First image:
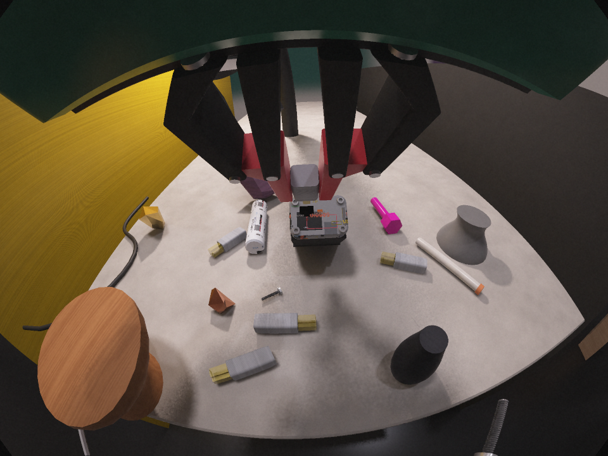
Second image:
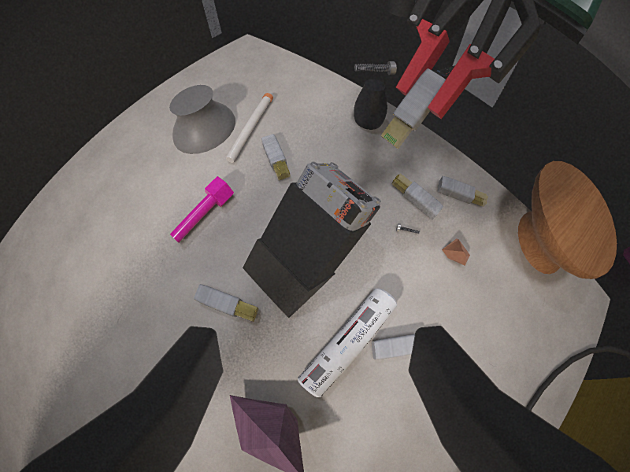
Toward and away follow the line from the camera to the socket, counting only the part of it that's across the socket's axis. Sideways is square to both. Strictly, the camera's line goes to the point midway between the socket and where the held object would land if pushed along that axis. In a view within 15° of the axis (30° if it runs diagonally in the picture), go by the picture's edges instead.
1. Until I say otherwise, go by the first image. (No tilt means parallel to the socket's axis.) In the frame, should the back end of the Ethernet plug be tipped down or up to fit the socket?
up
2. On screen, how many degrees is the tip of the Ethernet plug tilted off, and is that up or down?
6°, up
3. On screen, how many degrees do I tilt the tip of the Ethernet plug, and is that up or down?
6°, down
